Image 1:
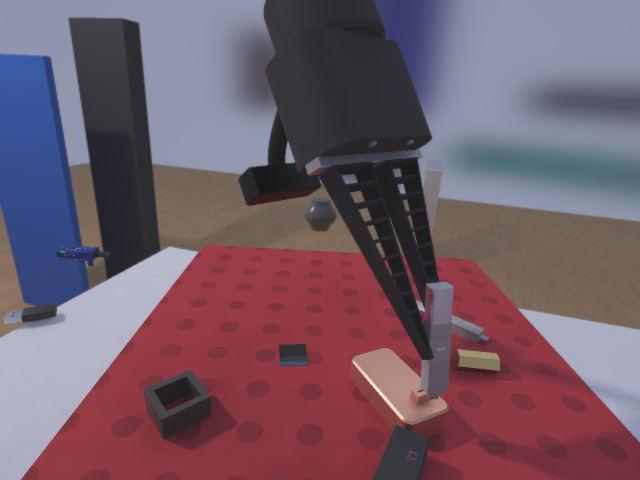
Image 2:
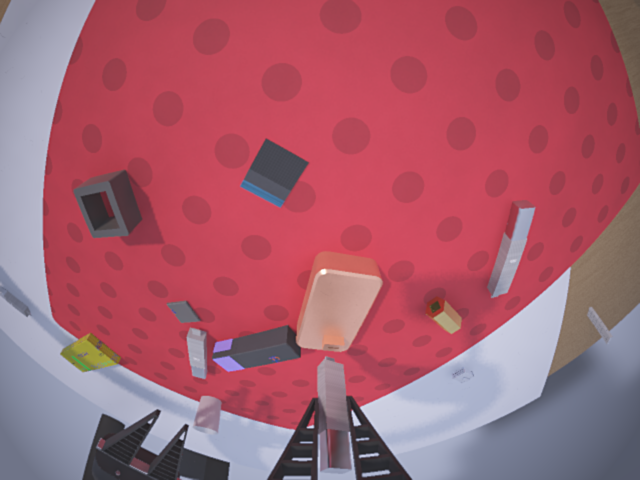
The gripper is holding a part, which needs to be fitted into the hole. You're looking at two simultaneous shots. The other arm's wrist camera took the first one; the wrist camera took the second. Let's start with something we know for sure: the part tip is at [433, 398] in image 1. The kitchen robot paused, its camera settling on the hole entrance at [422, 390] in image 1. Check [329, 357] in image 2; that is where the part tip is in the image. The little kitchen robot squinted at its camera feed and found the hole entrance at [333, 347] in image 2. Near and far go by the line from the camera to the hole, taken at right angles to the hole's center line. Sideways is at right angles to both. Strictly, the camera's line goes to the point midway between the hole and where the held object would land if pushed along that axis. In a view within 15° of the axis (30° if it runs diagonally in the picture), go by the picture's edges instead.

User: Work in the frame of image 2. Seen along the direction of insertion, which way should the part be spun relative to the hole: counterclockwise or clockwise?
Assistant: It should be spun counterclockwise.
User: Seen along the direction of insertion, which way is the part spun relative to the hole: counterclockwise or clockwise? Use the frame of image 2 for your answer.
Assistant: It's spun clockwise.
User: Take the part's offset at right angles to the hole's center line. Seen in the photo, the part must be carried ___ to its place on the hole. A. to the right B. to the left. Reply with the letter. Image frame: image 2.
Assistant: A
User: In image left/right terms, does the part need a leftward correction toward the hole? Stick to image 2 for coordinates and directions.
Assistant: No
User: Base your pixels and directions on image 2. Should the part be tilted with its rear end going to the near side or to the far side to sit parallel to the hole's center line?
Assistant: far side
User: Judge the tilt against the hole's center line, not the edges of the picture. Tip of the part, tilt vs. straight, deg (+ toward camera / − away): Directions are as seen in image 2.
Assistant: -7°
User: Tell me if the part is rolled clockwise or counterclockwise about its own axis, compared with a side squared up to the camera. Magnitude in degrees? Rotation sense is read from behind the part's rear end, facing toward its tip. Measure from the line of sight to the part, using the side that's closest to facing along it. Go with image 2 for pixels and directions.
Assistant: Can't tell exactly from this view: probably between 58° clockwise and 16° clockwise. I'd look again from closer, or from another side.
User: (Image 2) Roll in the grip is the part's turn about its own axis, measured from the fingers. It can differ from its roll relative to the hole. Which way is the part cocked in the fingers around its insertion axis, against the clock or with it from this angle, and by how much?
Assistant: With the clock, 31°
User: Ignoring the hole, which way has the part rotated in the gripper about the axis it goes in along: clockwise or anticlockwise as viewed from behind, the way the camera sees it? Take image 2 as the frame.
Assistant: clockwise
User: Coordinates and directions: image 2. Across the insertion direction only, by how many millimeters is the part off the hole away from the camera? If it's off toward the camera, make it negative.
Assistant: +9 mm
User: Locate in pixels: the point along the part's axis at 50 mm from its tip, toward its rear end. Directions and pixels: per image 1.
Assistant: [437, 322]
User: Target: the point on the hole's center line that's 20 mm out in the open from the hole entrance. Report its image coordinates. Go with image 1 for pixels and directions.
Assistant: [427, 363]
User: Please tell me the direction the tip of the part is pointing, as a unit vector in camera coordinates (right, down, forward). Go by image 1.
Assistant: [0.03, 0.97, 0.26]
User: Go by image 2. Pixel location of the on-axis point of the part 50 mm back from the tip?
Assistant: [333, 430]
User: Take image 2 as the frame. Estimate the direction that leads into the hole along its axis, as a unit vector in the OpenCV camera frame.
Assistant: [-0.02, -0.56, 0.83]
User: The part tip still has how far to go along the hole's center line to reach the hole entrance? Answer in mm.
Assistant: 1 mm
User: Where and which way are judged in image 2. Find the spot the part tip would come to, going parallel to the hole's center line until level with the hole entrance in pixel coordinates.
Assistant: [329, 356]
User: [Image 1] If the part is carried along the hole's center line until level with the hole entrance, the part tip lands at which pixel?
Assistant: [433, 400]
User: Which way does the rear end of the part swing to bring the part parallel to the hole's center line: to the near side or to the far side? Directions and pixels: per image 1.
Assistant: near side
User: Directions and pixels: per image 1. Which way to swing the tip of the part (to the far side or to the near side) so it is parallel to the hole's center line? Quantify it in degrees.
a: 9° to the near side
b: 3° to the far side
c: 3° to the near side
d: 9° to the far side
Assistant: b
